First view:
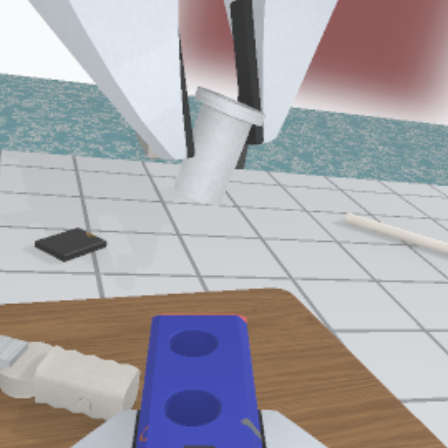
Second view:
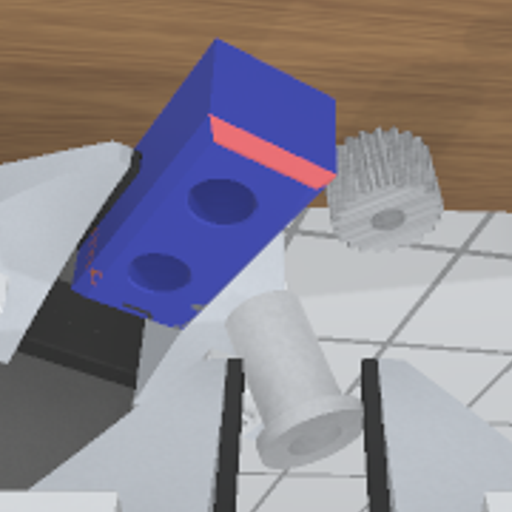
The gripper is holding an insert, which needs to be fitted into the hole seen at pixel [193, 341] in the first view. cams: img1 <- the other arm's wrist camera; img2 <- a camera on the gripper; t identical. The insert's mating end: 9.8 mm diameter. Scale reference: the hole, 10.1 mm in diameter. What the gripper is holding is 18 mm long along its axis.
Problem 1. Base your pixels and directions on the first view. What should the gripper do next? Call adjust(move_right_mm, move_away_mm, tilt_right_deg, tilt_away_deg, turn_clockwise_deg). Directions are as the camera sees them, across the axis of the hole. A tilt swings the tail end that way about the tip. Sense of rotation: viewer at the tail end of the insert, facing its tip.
adjust(-1.0, -11.6, -21, -7, 0)
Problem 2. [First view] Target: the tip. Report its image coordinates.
(197, 195)
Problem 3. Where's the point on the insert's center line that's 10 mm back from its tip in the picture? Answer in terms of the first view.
(216, 144)
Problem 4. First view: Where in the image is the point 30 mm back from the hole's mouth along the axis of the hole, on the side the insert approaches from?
(192, 200)
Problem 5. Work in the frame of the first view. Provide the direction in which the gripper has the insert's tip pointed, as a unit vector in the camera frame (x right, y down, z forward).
[-0.35, 0.82, 0.45]
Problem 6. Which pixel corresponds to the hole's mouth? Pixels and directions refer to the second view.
(221, 204)
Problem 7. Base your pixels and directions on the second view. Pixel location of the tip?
(262, 314)
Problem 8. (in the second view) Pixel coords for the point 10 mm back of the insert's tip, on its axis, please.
(291, 381)
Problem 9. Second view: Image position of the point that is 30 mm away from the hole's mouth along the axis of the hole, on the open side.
(209, 376)
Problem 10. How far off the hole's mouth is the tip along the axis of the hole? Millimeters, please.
27 mm
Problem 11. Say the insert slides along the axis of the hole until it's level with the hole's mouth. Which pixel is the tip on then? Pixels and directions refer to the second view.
(268, 160)
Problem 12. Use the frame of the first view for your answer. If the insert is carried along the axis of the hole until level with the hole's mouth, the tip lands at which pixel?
(197, 312)
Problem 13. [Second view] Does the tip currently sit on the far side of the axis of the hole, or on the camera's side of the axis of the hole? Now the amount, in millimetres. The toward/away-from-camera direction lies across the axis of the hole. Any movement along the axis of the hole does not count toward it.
10 mm to the camera's side
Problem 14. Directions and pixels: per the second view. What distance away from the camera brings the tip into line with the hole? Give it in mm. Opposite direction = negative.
+10
